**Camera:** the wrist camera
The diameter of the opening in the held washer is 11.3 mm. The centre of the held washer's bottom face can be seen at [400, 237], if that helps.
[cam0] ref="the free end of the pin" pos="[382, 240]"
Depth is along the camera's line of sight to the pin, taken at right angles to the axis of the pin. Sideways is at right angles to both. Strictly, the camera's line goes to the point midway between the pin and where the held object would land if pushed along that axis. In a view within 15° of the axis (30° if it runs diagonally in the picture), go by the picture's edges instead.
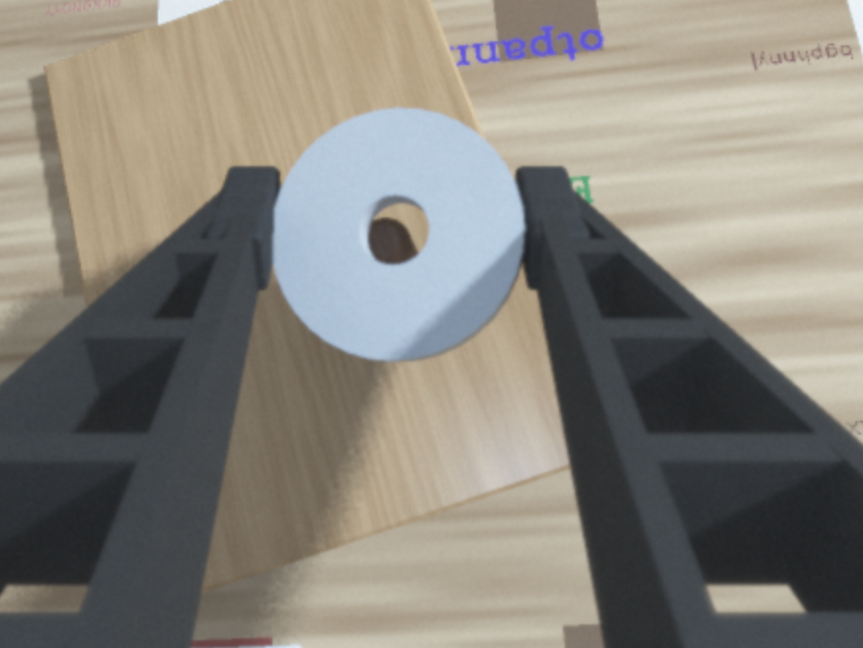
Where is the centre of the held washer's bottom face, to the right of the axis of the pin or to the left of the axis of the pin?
Right
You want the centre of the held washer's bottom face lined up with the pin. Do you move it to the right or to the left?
Left
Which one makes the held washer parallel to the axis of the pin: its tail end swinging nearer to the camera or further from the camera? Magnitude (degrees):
3.8 deg further
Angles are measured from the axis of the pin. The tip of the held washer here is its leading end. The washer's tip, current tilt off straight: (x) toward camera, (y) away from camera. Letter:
y
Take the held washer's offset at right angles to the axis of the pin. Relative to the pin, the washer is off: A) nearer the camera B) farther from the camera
A
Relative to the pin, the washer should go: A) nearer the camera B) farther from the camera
B
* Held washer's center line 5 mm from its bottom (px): [395, 230]
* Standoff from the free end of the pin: 5 mm
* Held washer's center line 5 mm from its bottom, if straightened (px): [396, 227]
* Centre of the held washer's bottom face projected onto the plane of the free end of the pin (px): [404, 245]
